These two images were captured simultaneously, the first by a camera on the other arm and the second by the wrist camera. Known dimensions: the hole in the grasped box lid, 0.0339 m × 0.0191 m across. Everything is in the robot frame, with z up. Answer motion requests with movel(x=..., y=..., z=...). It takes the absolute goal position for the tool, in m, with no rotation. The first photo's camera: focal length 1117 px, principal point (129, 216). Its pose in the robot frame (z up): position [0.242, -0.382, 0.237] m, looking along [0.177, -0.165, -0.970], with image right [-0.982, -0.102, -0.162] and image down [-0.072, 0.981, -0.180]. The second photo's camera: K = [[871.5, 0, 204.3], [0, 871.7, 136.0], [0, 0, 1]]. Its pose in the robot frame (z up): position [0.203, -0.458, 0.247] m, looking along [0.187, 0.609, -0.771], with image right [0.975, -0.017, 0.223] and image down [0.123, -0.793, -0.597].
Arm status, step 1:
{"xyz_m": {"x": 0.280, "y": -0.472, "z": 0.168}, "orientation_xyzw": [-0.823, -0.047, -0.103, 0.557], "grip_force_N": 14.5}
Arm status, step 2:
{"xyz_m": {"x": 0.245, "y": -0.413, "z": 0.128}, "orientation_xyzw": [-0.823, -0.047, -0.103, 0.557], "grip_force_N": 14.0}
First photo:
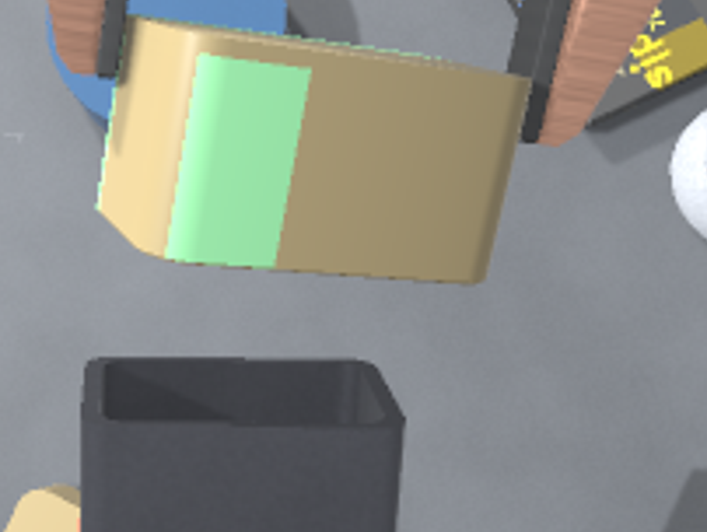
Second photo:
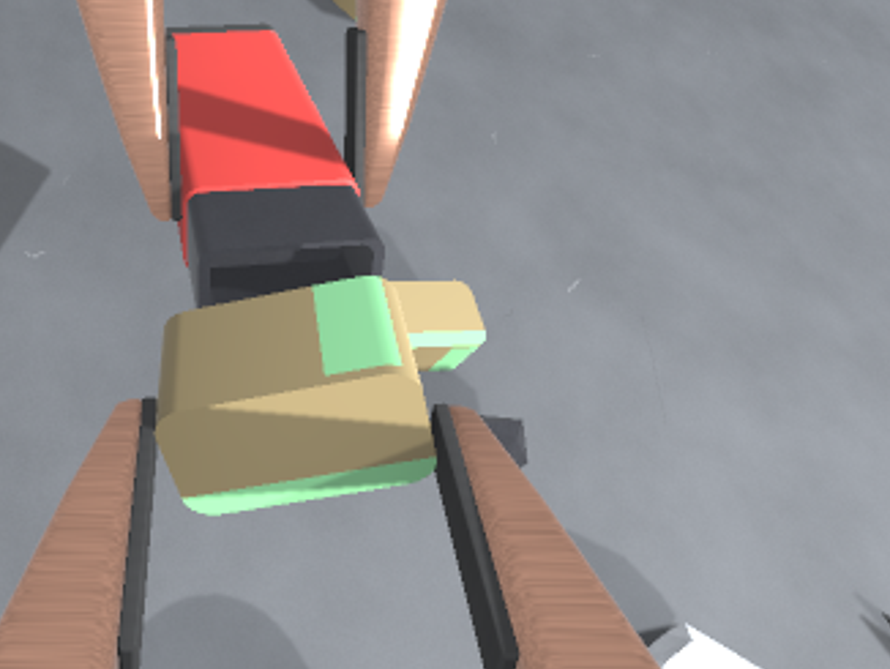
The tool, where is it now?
{"x": 0.245, "y": -0.413, "z": 0.128}
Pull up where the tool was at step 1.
{"x": 0.280, "y": -0.472, "z": 0.168}
